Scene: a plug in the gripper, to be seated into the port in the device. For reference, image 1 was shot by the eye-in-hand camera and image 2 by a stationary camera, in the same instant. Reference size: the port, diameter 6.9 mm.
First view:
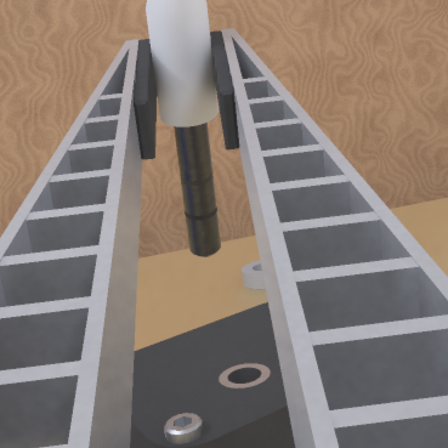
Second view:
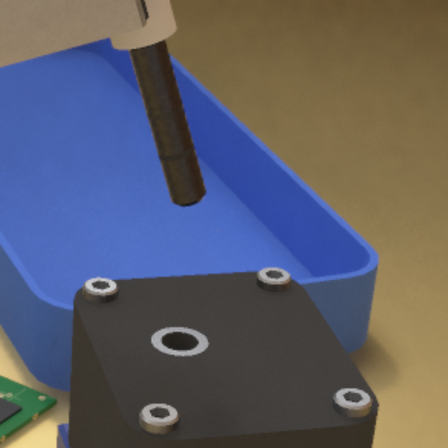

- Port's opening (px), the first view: [244, 375]
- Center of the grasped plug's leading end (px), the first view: [205, 250]
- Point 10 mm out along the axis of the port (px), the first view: [237, 325]
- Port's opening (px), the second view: [179, 341]
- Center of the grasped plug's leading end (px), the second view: [190, 201]
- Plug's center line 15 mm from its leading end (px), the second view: [168, 121]
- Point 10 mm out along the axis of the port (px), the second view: [183, 292]
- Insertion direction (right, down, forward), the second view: [-0.07, 0.83, 0.56]
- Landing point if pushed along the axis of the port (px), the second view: [179, 330]
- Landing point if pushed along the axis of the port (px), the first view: [224, 381]
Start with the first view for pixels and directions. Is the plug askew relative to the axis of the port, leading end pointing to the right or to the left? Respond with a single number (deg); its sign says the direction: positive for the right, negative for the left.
-1.4
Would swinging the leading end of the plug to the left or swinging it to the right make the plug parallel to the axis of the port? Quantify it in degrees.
1.4° right
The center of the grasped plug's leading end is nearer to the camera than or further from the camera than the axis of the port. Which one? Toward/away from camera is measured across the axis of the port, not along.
Nearer
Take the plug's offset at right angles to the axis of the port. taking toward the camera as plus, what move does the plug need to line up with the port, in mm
-0.9 mm
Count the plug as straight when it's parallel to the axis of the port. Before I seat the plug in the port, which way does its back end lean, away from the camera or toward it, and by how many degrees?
Toward the camera, by 19.0 degrees.
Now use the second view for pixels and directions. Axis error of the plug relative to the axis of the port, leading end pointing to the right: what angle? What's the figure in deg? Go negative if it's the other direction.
19.0
